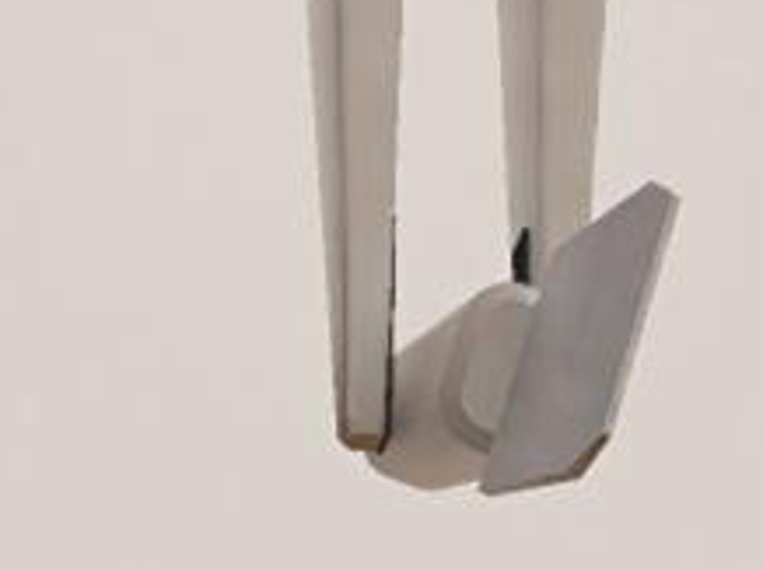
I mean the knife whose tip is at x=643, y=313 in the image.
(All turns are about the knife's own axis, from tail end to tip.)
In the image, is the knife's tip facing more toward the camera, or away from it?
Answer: toward
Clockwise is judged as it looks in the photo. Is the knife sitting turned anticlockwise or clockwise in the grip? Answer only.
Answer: clockwise
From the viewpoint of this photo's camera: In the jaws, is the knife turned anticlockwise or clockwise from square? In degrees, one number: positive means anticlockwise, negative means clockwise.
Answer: -15.2
